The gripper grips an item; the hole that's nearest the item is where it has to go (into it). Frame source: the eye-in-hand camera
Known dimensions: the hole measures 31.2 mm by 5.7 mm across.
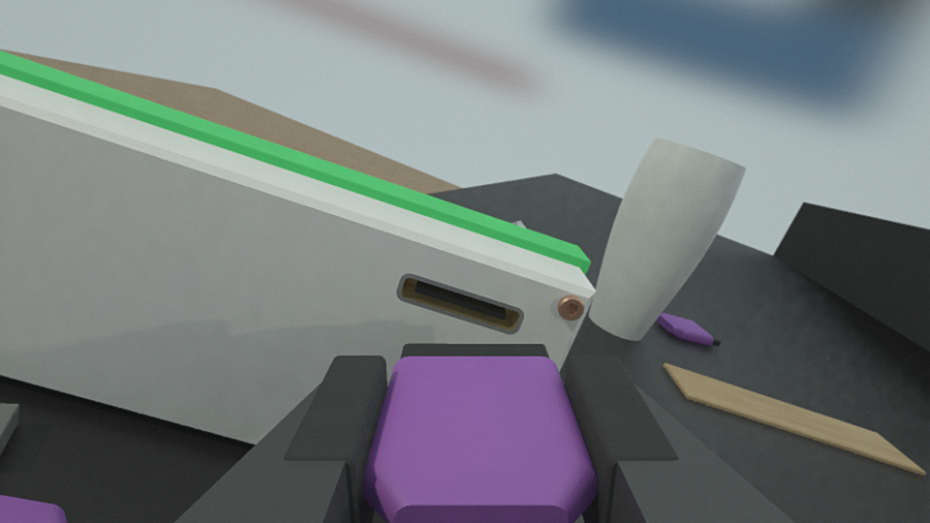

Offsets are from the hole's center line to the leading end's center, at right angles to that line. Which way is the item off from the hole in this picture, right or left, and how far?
Right, 3.0 mm

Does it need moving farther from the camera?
No.

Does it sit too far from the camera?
Yes.

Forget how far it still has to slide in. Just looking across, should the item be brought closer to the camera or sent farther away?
closer

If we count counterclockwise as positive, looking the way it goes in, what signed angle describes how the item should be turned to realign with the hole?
-19°
